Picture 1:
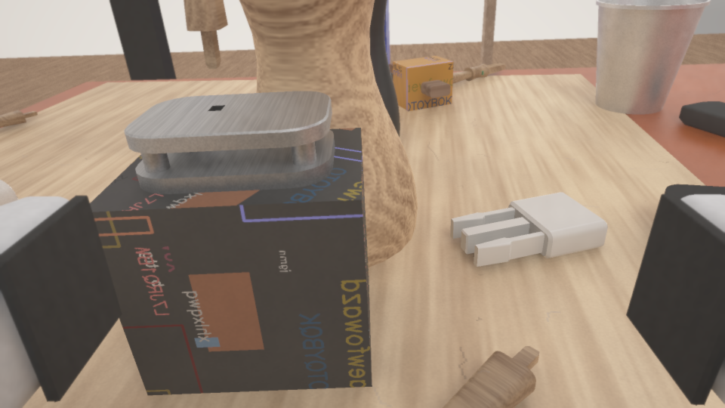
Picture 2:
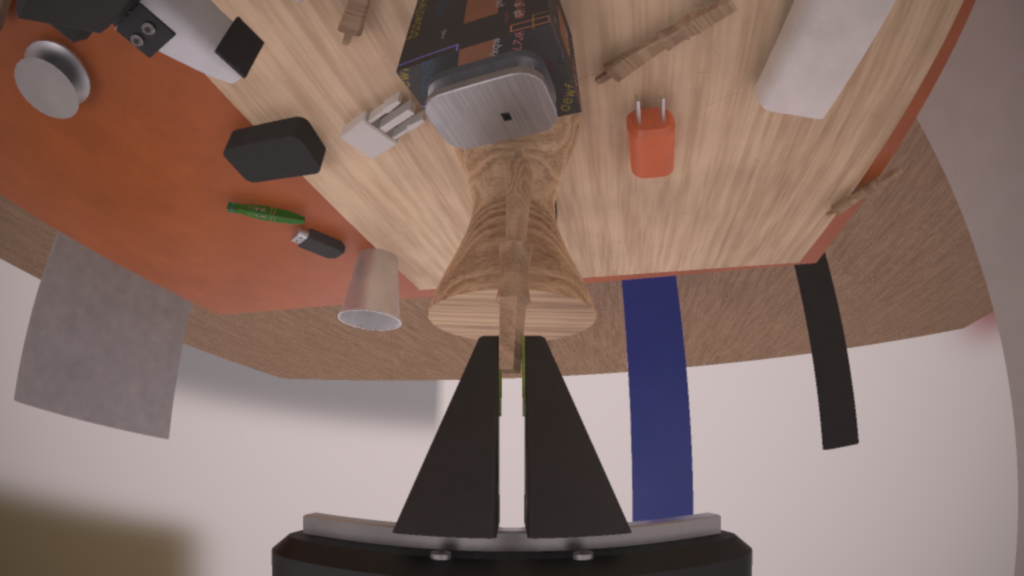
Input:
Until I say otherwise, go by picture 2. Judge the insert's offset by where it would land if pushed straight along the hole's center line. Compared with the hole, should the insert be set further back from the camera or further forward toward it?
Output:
Further forward

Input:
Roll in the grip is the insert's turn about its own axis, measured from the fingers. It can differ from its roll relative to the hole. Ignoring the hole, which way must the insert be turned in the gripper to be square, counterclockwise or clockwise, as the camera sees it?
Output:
It must be turned clockwise in the gripper.

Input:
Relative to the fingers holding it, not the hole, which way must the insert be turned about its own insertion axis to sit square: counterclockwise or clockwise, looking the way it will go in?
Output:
Clockwise

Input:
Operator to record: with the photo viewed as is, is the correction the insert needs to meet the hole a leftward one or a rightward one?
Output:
Leftward

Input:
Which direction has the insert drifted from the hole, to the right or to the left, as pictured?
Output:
It has drifted to the right.

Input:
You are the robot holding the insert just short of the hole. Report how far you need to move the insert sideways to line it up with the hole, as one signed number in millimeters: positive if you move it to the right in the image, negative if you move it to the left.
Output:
-4.9 mm

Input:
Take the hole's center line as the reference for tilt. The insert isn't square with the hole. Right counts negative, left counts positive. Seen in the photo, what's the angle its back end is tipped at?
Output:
2°

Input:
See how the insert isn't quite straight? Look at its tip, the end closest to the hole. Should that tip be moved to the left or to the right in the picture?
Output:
Left

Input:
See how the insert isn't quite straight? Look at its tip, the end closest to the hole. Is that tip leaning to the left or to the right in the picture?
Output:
Right
